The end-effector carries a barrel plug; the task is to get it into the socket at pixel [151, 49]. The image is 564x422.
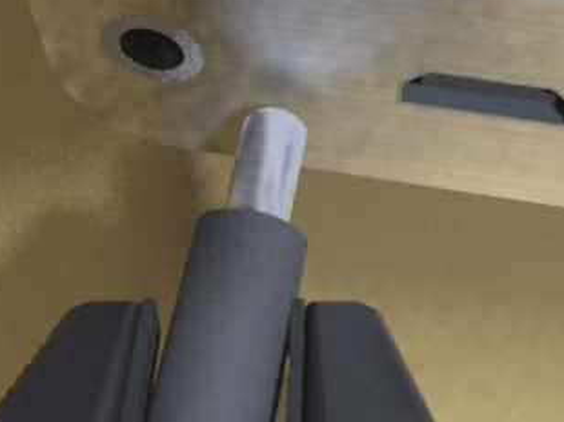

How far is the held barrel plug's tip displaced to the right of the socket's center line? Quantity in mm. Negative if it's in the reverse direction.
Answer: +12

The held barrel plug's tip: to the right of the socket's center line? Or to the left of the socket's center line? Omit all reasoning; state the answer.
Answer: Right

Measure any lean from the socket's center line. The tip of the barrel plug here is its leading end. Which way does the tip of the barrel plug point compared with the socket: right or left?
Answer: Left

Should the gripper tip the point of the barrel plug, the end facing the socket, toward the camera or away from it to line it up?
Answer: Away from it

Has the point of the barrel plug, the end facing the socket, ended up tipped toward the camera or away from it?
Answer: Toward the camera

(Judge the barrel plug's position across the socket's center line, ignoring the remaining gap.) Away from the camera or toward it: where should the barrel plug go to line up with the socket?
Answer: Toward it

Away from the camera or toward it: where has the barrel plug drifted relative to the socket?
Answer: Away from it
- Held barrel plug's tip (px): (277, 119)
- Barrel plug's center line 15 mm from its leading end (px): (241, 281)
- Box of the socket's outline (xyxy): [119, 27, 184, 70]
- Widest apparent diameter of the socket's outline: 68 px
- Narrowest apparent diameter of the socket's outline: 38 px
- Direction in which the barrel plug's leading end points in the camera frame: [0.15, -0.79, 0.59]
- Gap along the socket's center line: 2 mm
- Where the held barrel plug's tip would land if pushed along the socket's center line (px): (282, 101)
